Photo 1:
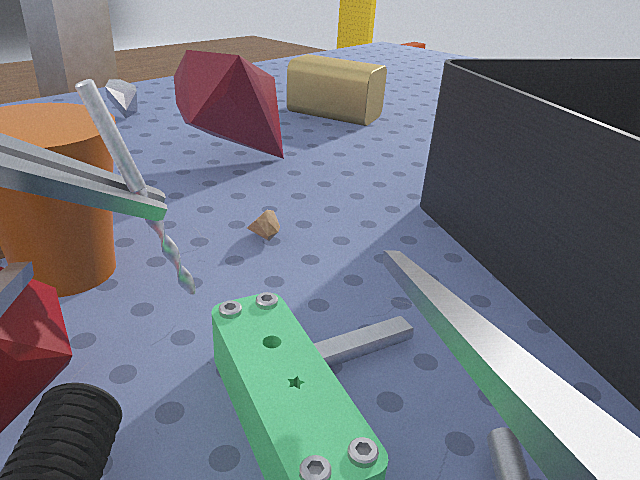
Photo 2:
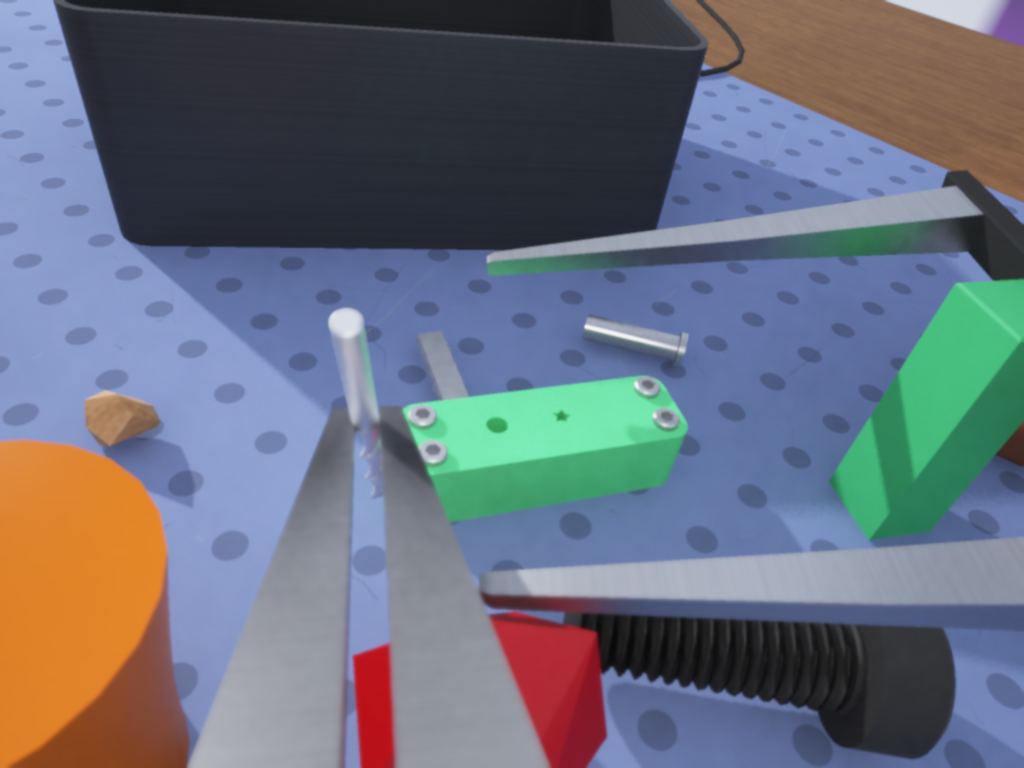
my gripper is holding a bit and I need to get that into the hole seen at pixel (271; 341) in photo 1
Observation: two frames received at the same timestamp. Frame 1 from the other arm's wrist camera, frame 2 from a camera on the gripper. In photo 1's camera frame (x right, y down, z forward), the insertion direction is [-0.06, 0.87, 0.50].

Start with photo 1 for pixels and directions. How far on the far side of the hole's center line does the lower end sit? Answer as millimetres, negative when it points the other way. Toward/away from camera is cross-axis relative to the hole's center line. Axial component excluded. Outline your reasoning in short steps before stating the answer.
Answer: Photo 1: lower end at (191, 291), hole at (271, 341)
Photo 2: lower end at (379, 492), hole at (497, 425)
Let g be the gap along the axis, d the offset away from photo 1's camera, and s the offset to the right in photo 1
s ≈ -23.1 mm
In photo 1 it looks 15.7 mm out along the axis: 0.75 g + 0.66 d + 0.07 s = 15.7
In photo 2 it looks -23.2 mm across the axis (right is positive): -1.0 d - 0.1 s = -23.2
Solving: g = 0.6 mm, d = 25.5 mm
Answer: 25.5

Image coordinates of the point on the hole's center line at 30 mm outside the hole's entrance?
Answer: (273, 251)

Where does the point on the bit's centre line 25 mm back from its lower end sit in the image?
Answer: (157, 226)

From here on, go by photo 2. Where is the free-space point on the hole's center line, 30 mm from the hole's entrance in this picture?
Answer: (510, 329)

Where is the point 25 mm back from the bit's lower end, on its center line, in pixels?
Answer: (370, 446)

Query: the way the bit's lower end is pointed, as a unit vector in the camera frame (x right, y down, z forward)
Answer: [-0.09, 0.47, 0.88]

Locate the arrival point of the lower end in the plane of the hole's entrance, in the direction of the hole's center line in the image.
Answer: (379, 493)

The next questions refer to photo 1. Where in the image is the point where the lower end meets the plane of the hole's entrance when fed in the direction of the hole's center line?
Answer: (191, 293)

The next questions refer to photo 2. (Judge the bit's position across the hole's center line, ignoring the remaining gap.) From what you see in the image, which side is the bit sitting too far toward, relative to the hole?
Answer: The left

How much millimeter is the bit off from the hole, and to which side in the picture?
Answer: 25.8 mm to the left
